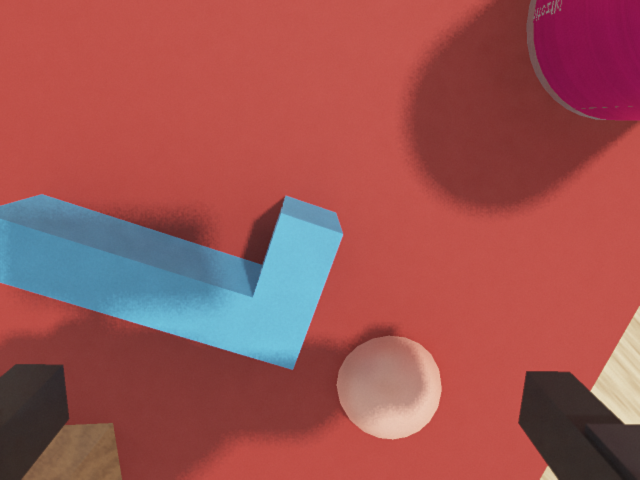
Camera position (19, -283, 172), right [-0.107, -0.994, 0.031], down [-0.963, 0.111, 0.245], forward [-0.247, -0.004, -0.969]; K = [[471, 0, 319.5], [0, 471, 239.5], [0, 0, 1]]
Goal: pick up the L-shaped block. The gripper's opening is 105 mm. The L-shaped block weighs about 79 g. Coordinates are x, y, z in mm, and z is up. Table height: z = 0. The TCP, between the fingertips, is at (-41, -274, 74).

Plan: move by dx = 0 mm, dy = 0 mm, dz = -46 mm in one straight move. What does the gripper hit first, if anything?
The L-shaped block
